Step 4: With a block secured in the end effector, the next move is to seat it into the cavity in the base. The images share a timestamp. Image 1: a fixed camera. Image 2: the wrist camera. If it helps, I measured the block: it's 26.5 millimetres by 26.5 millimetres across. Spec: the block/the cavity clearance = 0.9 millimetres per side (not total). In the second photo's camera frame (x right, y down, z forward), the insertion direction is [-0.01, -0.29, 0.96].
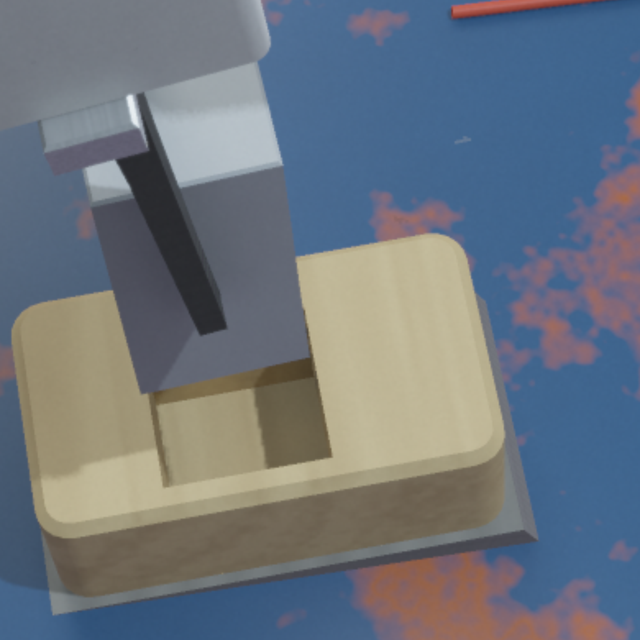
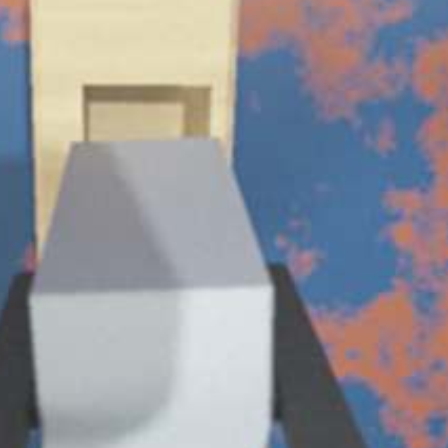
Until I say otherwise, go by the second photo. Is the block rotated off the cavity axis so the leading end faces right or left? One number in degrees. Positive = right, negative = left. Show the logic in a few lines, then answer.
Leading end at (148, 207)
50 mm back along its center line: (153, 356)
If it were straight, that would be at (153, 356)
The difference has a component of 0.0 px left
At about 8.05 px/mm, that's 0.0 / 8.05 = 0.0 mm
Its tail end leans asin(0.0 / 50) = 0° that way
So: 0
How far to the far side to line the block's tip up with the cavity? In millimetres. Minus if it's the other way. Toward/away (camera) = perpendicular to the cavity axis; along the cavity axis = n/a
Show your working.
The second photo: leading end at (148, 207), cavity at (146, 146)
The first photo: leading end at (208, 303), cavity at (234, 396)
Let g be the gap along the axis, d the offset away from the second photo's camera, and s the offset to the right in the second photo
s ≈ -0.1 mm
In the second photo it looks 11.2 mm out along the axis: 0.3 g + 0.95 d = 11.2
In the first photo it looks 15.1 mm out along the axis: 0.44 g - 0.02 d - 0.9 s = 15.1
Solving: g = 34.2 mm, d = 1.0 mm
So: -1.0
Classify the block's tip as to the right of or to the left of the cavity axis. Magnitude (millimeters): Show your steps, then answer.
Leading end at (148, 207), cavity at (146, 146)
Gap along the axis ≈ 33.9 mm
Pushed straight in, it lands at (146, 151)
Its miss has a component of 0.3 px left
Scale that way ≈ 4.49 px/mm
Offset = 0.3 / 4.49 = 0.1 mm
So: Left, 0.1 mm
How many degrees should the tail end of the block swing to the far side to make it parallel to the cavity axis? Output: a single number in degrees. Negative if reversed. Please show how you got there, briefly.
If it were straight, the block would be seen about 22° from end-on
It's seen about 22° from end-on
Its tail end leans 22 - 22 = 0°
So: 0
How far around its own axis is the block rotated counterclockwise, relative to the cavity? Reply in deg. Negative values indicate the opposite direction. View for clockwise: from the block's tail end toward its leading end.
3
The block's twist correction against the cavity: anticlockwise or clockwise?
The twist correction is clockwise.
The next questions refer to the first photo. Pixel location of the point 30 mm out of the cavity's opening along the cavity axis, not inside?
(218, 313)
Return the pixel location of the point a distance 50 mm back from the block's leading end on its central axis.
(174, 136)
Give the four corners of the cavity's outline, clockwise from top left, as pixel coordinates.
(138, 337), (304, 307), (332, 457), (163, 488)
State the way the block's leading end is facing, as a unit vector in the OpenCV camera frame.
[0.05, 0.43, 0.90]
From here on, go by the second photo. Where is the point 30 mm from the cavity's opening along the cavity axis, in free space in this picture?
(148, 194)
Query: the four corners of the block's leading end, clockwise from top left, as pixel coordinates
(74, 143), (217, 138), (218, 268), (82, 273)
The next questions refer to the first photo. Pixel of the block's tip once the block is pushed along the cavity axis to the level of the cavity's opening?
(228, 397)
